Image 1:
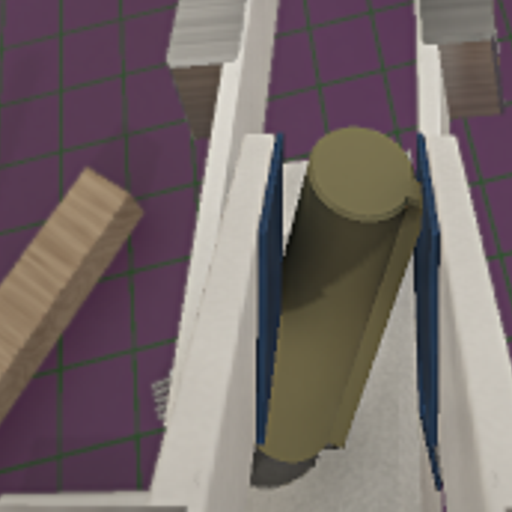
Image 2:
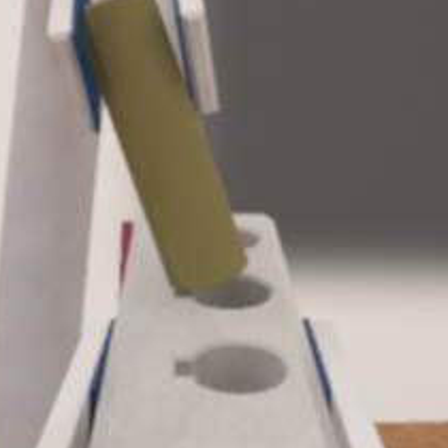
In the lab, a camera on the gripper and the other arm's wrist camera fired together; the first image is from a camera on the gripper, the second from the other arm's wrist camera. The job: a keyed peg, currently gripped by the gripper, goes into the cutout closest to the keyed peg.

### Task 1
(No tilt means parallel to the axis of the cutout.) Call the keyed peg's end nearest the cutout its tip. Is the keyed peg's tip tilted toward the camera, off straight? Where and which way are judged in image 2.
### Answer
Yes.

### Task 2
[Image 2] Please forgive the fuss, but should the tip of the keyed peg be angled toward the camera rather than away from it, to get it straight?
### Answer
No

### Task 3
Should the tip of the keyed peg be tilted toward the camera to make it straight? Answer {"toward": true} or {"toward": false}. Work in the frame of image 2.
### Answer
{"toward": false}

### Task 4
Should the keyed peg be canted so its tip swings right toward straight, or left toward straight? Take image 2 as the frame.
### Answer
Left

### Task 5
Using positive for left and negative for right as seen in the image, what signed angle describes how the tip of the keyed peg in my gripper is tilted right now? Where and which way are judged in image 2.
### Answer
-20°

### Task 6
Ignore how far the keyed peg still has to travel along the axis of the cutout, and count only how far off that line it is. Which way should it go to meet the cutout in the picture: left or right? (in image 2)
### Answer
Right

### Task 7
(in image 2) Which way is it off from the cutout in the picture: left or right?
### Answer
Left
